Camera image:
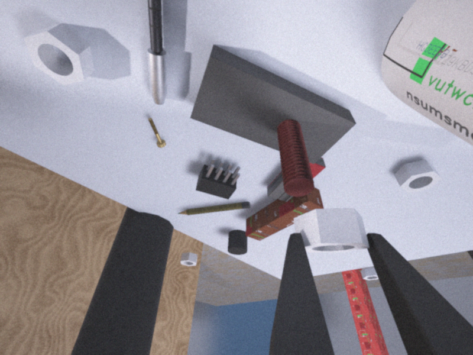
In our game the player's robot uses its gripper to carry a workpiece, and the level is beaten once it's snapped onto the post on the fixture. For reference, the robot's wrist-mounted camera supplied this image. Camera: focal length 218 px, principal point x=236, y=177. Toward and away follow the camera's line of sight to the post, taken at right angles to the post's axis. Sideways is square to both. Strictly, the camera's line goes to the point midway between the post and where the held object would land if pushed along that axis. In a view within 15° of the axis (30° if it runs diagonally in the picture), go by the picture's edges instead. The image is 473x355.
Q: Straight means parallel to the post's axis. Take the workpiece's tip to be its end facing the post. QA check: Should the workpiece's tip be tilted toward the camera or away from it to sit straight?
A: The tip should be tilted 13.4° away from the camera.

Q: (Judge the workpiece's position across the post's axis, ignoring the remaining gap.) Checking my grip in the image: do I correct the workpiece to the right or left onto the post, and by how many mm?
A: Left, 9.8 mm

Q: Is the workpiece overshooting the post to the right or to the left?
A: right

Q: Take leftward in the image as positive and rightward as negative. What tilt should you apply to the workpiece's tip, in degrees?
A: 3.2°
